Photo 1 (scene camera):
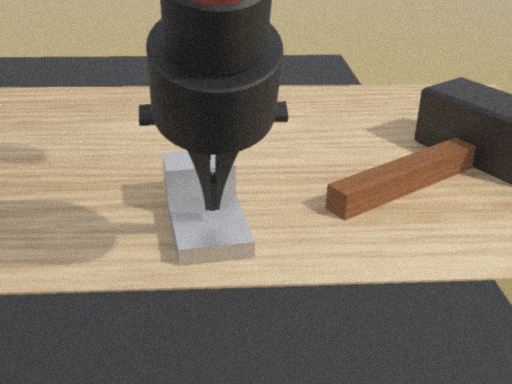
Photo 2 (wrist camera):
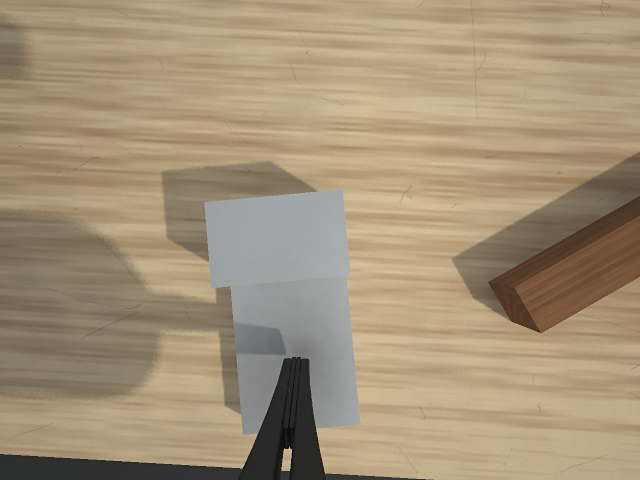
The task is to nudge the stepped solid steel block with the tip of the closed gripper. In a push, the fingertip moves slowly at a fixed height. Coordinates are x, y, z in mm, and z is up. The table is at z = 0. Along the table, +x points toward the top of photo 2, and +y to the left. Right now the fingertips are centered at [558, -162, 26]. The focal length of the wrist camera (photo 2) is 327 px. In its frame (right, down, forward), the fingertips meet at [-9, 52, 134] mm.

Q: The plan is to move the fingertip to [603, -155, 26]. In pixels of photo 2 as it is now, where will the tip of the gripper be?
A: [280, 255]

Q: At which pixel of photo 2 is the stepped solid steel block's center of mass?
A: [288, 287]

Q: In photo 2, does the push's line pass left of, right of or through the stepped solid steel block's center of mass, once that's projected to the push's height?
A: Through it

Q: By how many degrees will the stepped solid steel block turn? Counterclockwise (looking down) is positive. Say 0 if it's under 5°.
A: 0

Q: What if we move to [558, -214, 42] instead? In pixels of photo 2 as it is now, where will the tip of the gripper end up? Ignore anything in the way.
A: [439, 383]

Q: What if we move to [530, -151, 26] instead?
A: [270, 434]

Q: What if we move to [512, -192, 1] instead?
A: [363, 442]

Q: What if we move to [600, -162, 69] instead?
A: [285, 268]

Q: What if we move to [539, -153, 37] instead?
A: [270, 426]

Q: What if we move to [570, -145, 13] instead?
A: [261, 328]

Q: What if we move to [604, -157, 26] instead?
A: [286, 253]
